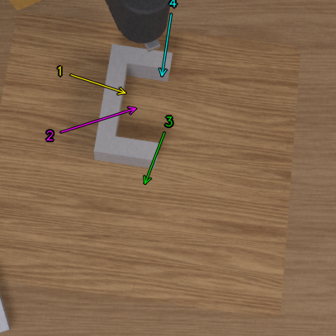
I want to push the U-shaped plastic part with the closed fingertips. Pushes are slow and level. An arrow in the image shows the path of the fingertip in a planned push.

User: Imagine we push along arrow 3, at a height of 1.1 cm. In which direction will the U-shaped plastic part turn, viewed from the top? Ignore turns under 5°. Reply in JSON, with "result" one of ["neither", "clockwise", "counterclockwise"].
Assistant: {"result": "clockwise"}

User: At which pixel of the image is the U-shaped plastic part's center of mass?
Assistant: (125, 105)

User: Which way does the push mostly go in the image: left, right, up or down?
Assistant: down
